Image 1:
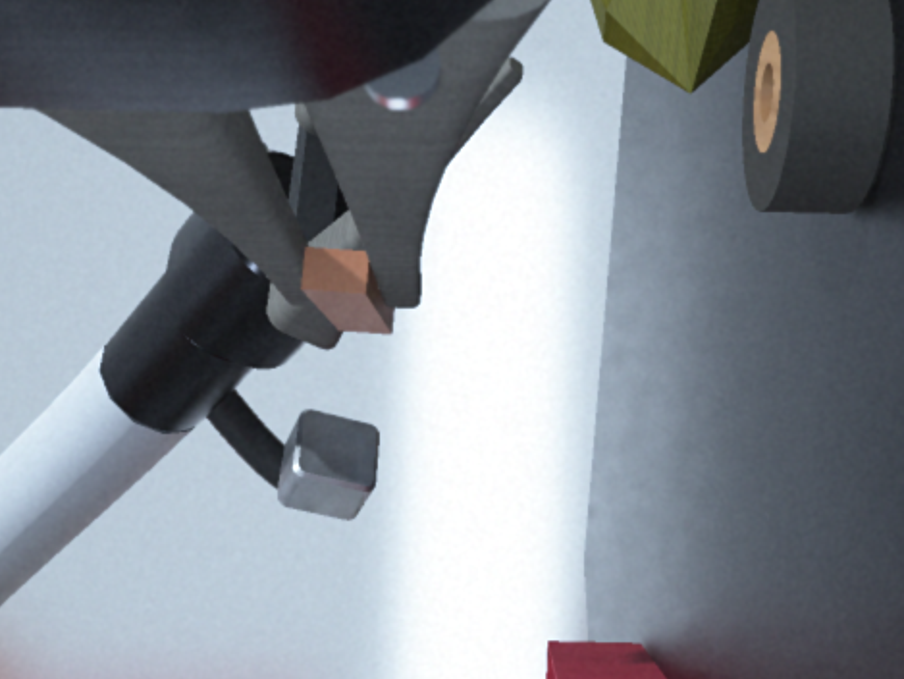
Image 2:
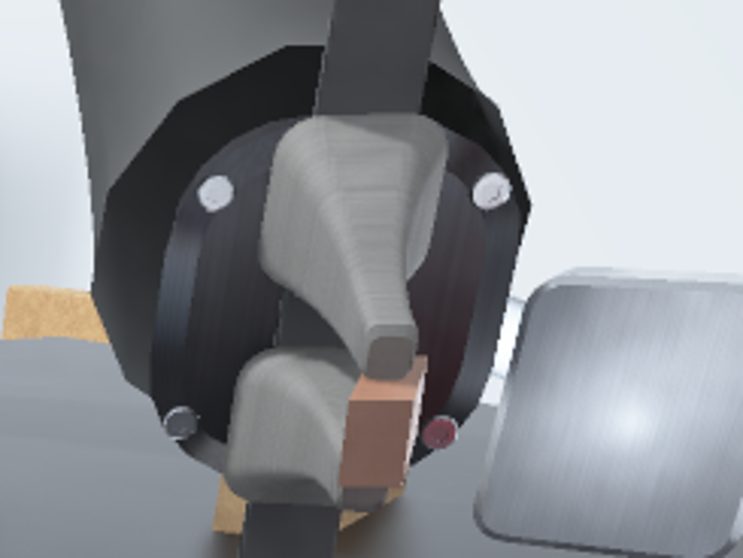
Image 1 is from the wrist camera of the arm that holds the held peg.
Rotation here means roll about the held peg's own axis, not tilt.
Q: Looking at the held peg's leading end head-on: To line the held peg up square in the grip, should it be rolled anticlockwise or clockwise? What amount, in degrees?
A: Clockwise, 3 degrees
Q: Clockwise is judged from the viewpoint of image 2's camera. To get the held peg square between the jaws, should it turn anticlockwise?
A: No
